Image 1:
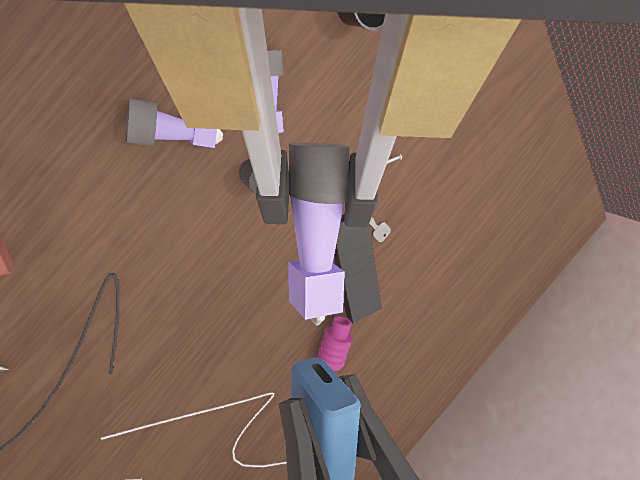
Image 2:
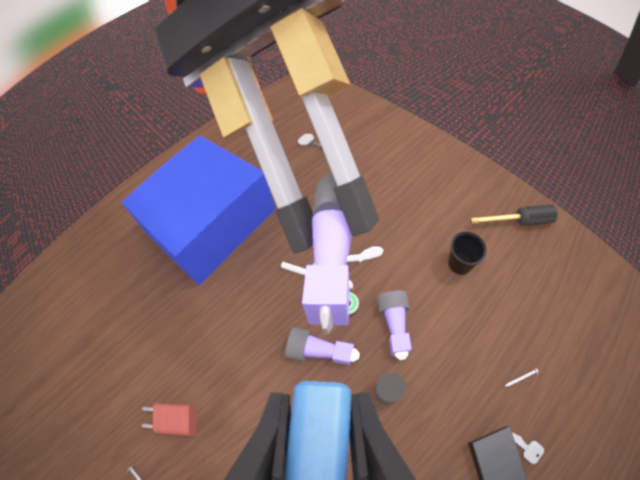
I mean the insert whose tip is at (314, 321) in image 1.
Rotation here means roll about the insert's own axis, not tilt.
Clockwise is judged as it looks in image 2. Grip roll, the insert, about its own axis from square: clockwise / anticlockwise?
Clockwise
